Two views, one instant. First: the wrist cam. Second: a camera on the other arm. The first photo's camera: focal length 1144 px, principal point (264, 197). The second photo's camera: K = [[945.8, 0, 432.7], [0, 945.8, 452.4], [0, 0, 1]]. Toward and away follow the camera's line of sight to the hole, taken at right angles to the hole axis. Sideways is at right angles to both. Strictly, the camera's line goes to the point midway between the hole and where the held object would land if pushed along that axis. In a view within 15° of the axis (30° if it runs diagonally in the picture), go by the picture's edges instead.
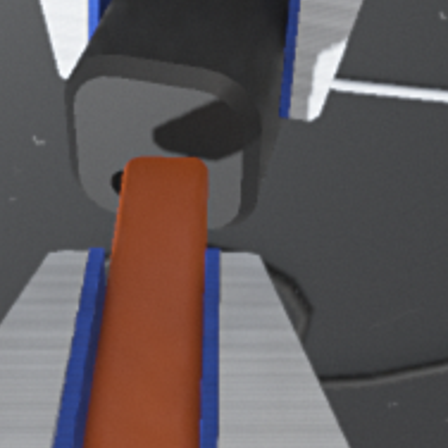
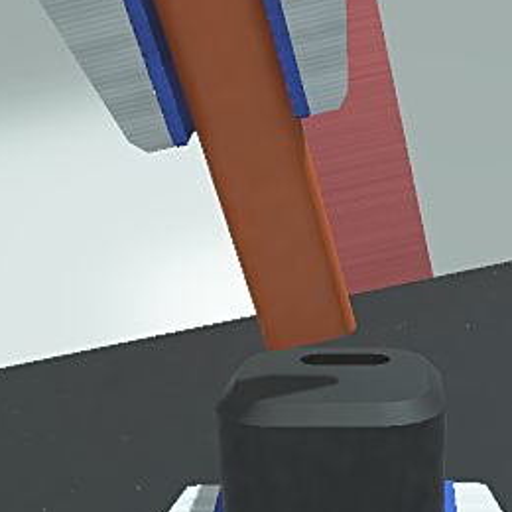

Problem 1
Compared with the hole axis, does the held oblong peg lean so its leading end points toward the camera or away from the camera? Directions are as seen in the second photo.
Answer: Away

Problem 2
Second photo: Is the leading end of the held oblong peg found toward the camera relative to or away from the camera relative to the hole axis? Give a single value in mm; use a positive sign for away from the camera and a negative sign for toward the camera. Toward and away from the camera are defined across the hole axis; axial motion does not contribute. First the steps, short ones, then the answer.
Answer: The second photo: leading end at (311, 335), hole at (345, 359)
The first photo: leading end at (166, 172), hole at (151, 189)
Let g be the gap along the axis, d the offset away from the second photo's camera, and s the offset to the right in the second photo
s ≈ -3.8 mm
In the second photo it looks 2.7 mm out along the axis: 0.96 g + 0.27 d = 2.7
In the first photo it looks -2.5 mm out along the axis: 0.7 g + 0.66 d + 0.27 s = -2.5
Solving: g = 4.9 mm, d = -7.4 mm
Answer: -7.4

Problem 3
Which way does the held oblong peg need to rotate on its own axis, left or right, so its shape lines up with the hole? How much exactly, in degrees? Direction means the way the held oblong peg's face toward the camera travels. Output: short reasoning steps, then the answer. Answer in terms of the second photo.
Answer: Across its leading end, its midline runs from (267, 345) to (355, 325)
Matched to the hole, that would run from (267, 345) to (355, 326)
So it's rolled about 2° right
Answer: 2 degrees left

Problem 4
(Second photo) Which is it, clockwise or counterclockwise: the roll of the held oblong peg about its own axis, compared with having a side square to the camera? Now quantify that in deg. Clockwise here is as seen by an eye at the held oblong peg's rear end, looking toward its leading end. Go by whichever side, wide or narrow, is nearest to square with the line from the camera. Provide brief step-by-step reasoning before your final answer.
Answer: Across its leading end, its midline runs from (267, 345) to (355, 325)
Square to the camera, that would run from (267, 348) to (354, 323)
So it's rolled about 8° clockwise
Answer: 8 degrees clockwise

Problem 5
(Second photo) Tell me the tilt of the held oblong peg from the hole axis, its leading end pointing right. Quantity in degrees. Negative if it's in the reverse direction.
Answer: 13

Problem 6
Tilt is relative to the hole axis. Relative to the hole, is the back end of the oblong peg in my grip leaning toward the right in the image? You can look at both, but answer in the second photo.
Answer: No
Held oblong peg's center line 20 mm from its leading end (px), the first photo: (157, 269)
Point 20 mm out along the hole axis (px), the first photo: (104, 301)
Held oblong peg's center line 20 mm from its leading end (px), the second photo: (257, 155)
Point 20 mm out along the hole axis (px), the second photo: (341, 186)
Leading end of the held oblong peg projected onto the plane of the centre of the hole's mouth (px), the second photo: (312, 377)
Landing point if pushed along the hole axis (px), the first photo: (176, 148)

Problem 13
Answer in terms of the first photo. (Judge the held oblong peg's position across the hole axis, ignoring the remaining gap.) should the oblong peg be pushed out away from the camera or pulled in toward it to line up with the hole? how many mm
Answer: pushed out away from the camera, 8.2 mm

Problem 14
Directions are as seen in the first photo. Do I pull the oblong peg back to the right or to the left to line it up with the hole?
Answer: left

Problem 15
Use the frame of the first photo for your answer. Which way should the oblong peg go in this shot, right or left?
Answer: It should go left.
